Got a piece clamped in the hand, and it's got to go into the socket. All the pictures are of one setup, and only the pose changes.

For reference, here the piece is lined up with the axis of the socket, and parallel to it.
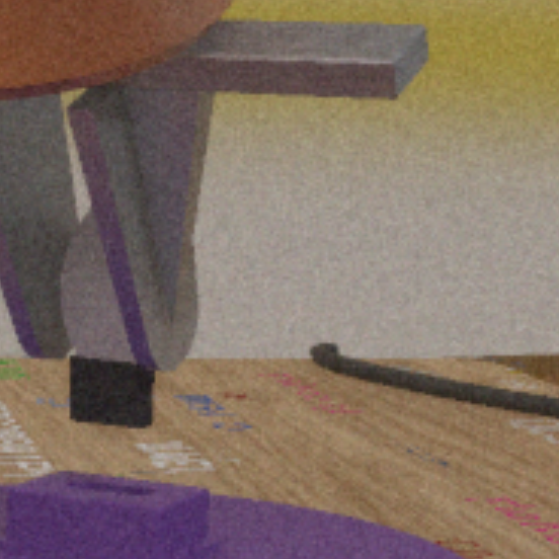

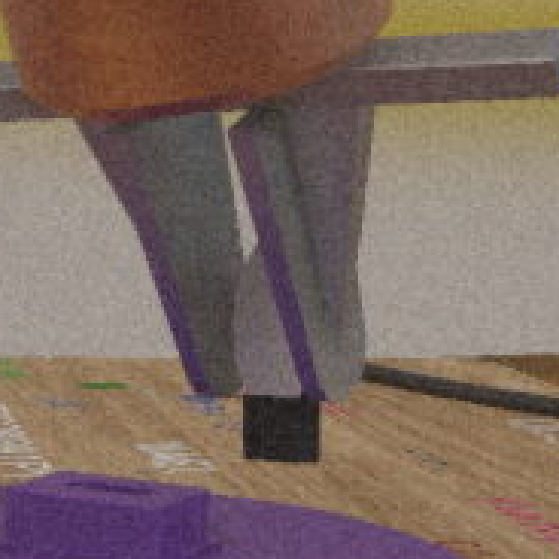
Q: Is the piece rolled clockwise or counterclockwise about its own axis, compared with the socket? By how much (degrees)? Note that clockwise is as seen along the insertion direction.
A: 17° clockwise
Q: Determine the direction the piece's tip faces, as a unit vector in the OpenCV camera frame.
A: [0.00, 1.00, 0.06]
